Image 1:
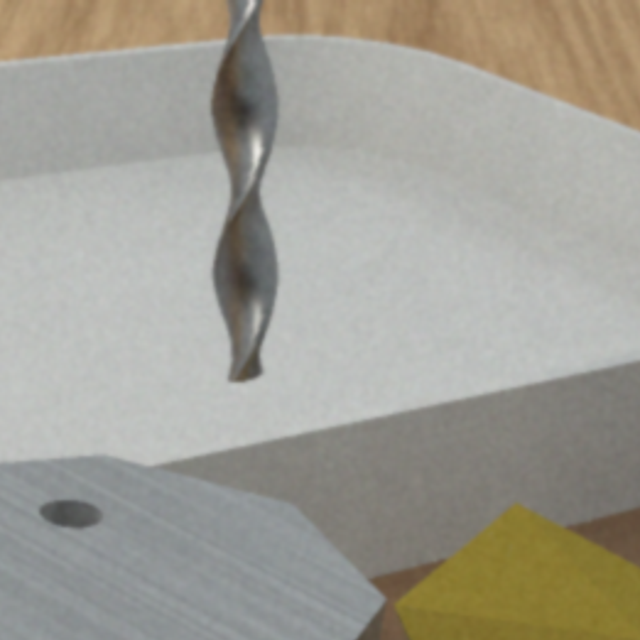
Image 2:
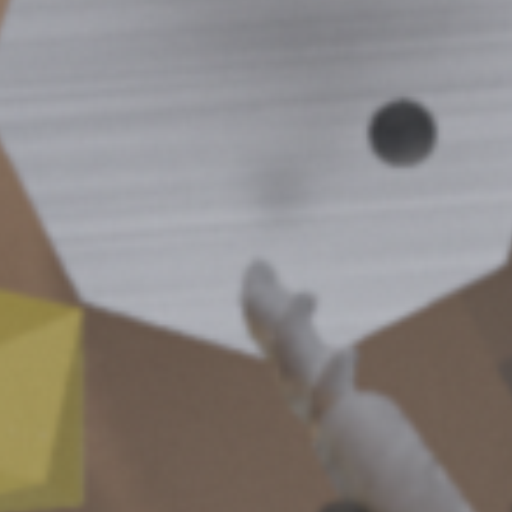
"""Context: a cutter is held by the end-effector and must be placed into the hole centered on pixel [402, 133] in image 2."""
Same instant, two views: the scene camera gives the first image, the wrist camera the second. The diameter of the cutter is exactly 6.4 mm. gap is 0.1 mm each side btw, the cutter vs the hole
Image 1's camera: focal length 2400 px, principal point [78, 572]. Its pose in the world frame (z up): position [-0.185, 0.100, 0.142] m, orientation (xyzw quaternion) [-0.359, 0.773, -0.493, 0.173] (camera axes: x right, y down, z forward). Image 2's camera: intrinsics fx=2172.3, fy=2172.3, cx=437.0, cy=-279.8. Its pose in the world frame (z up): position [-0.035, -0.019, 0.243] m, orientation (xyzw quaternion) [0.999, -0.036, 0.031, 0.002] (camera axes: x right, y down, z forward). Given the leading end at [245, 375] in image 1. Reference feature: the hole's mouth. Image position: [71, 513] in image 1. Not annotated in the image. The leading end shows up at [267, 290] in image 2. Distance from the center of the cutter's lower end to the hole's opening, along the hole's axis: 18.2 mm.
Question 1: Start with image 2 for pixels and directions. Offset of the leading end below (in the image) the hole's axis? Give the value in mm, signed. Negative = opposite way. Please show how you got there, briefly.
Leading end at [267, 290], hole at [402, 133]
Gap along the axis ≈ 18.2 mm
Pushed straight in, it lands at [270, 240]
Its miss has a component of 105.3 px down in the image
Scale that way ≈ 10.45 px/mm
Offset = 105.3 / 10.45 = 10.1 mm
Answer: 10.1
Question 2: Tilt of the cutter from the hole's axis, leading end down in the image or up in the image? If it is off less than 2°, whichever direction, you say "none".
none
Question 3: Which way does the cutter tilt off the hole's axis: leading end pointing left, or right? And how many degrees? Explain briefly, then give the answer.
Leading end at [267, 290]
50 mm back along its center line: [394, 491]
If it were straight, that would be at [254, 496]
The difference has a component of 140.2 px right
At about 15.55 px/mm, that's 140.2 / 15.55 = 9.0 mm
Its rear end leans asin(9.0 / 50) = 10° that way, so its leading end points left
Answer: left, 10°
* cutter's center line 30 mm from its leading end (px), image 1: [244, 67]
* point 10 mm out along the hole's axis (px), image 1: [79, 425]
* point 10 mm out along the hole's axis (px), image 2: [407, 154]
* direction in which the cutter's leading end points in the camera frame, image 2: [-0.24, 0.00, 0.97]
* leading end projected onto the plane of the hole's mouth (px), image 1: [224, 540]
